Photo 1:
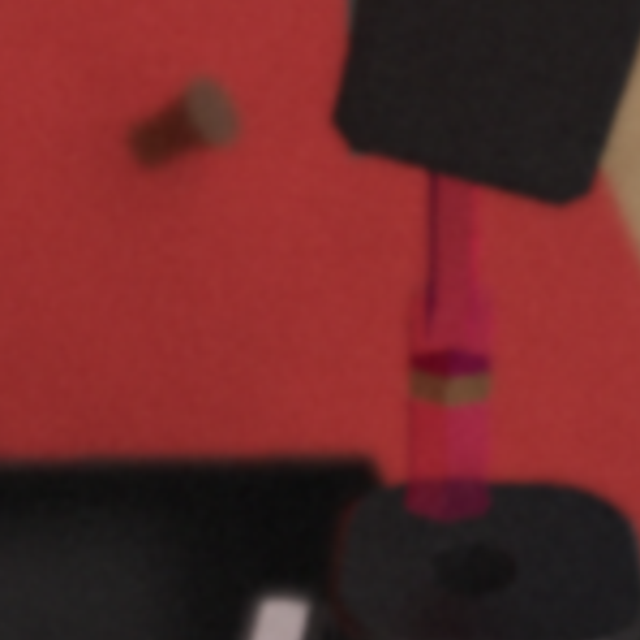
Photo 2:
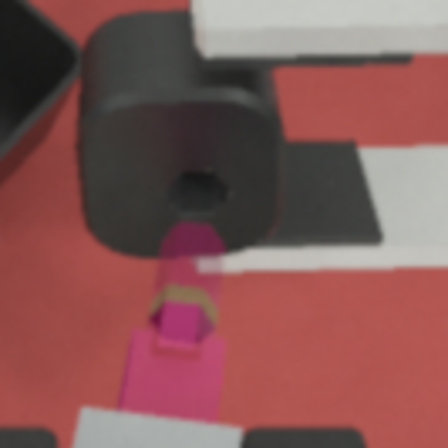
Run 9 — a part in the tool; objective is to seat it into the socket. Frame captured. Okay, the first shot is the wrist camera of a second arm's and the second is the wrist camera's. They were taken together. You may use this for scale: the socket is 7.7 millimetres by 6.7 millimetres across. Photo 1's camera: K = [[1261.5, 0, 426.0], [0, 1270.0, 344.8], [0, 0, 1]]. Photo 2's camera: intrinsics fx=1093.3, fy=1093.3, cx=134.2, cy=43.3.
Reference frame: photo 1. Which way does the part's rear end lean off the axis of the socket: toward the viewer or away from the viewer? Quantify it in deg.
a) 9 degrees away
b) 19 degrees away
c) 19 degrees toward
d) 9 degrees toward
a
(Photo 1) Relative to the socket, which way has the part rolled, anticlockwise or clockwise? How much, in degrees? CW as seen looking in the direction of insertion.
3 degrees clockwise
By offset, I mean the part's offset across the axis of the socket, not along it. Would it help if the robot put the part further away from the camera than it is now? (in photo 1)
No
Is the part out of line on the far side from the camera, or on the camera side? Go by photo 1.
On the far side from the camera, 1 mm.
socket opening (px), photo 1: [471, 567]
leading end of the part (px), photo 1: [447, 502]
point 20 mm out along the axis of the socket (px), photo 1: [478, 347]
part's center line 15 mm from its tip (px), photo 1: [451, 322]
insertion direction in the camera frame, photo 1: [-0.01, 0.89, 0.46]
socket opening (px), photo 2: [197, 194]
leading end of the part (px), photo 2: [194, 242]
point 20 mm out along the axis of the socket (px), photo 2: [206, 328]
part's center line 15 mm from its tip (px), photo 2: [178, 347]
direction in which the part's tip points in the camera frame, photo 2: [0.15, -0.57, 0.81]
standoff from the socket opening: 0.006 m
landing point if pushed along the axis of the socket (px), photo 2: [191, 207]
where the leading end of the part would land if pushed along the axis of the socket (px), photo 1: [446, 560]
